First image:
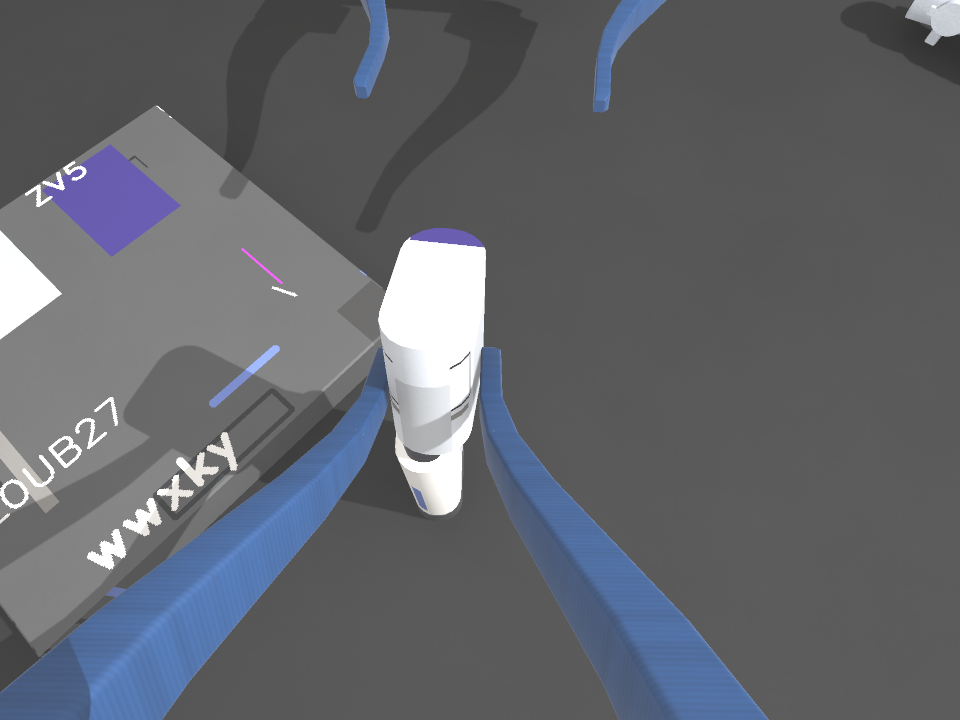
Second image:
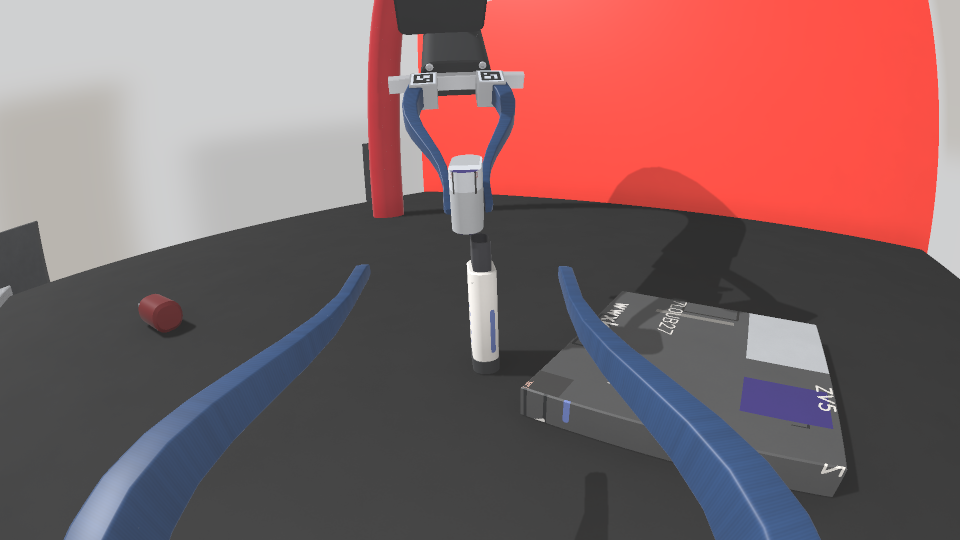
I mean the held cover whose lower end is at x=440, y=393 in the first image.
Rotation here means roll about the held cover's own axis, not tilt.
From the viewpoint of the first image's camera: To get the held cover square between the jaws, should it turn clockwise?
no
